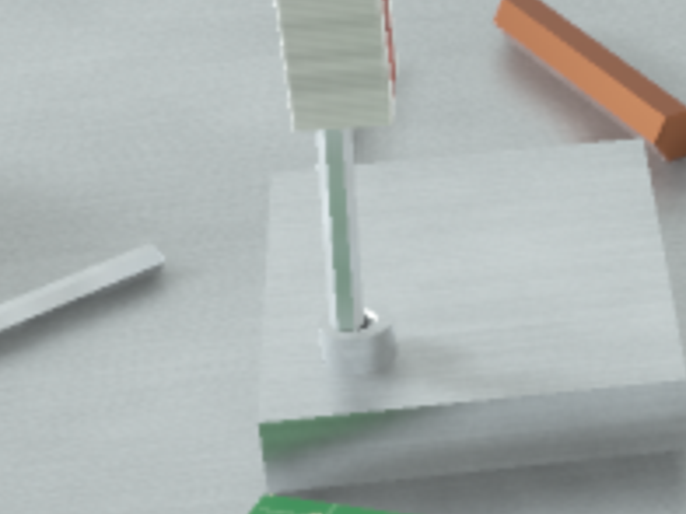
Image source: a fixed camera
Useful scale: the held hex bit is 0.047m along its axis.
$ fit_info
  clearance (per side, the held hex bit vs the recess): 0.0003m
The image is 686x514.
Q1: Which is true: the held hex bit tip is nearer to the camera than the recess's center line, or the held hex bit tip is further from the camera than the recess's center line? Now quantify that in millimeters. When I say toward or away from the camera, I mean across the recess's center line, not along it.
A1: Nearer, 3 mm
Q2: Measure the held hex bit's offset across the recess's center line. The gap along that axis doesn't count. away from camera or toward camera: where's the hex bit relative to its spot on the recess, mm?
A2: toward camera, 3 mm
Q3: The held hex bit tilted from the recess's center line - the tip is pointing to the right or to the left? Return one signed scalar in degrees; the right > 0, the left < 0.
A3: -2.8
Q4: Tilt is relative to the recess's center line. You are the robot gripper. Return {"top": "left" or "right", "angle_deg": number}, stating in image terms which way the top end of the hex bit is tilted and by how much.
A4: {"top": "right", "angle_deg": 2.8}
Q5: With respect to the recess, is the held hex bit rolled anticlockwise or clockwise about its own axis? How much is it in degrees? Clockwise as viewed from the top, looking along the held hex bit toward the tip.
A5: Unclear from this view: somewhere between 34.0° clockwise and 14.0° anticlockwise. I'd look again from closer, or from another side.
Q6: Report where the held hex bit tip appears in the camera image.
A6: (346, 325)
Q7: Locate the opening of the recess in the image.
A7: (355, 320)
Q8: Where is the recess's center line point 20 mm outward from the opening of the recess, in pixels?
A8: (337, 171)
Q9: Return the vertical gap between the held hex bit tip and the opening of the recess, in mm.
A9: 1 mm
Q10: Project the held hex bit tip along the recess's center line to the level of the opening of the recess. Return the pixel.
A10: (348, 334)
